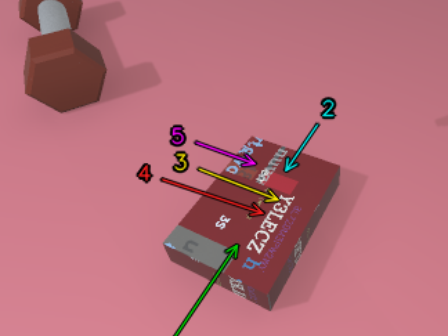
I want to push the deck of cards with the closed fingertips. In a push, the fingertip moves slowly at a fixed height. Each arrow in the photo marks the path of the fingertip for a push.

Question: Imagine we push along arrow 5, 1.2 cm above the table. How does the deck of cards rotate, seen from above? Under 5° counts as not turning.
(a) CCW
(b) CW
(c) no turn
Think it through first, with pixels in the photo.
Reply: The push goes from (196, 142) to (254, 163).
In the photo, it goes mostly right.
The center of mass is at (259, 210).
The push's line passes above the center of mass.
Pushing right, above the center of mass, turns it clockwise.
Answer: b
